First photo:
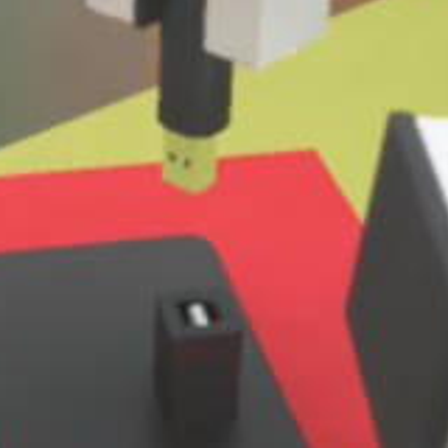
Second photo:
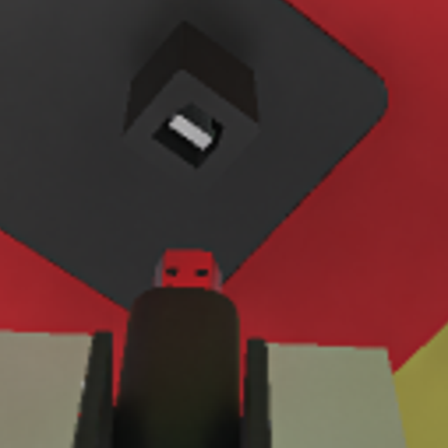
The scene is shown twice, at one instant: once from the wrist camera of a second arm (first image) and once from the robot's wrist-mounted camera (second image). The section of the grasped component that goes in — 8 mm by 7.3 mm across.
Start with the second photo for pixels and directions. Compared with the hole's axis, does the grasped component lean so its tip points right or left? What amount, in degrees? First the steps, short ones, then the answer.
Tip at [187, 275]
30 mm back along its center line: [177, 422]
If it were straight, that would be at [185, 427]
The difference has a component of 8.2 px left
At about 9.85 px/mm, that's 8.2 / 9.85 = 0.8 mm
Its back end leans asin(0.8 / 30) = 2° that way, so its tip points right
=> 2° right
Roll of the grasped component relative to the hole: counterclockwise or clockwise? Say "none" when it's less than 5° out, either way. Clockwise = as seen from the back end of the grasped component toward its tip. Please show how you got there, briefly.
Across its tip, its midline runs from [155, 273] to [219, 276]
Matched to the hole, that would run from [161, 257] to [212, 292]
So it's rolled about 36° counterclockwise
=> counterclockwise
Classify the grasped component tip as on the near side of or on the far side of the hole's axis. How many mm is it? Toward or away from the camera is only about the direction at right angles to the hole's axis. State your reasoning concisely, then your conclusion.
The second photo: tip at [187, 275], hole at [191, 134]
The first photo: tip at [191, 180], hole at [199, 312]
Let g be the gap along the axis, d the offset away from the second photo's camera, and s the offset to the right in the second photo
s ≈ -0.1 mm
In the second photo it looks 17.5 mm out along the axis: 0.41 g + 0.91 d = 17.5
In the first photo it looks 24.2 mm out along the axis: 0.81 g - 0.47 d - 0.35 s = 24.2
Solving: g = 32.5 mm, d = 4.6 mm
=> 4.6 mm to the far side
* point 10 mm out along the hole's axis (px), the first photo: [201, 270]
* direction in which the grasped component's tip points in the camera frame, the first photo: [-0.01, 0.90, 0.44]
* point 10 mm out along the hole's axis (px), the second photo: [190, 163]
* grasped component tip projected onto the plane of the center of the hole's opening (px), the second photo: [189, 162]
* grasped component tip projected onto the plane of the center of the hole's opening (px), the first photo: [184, 322]
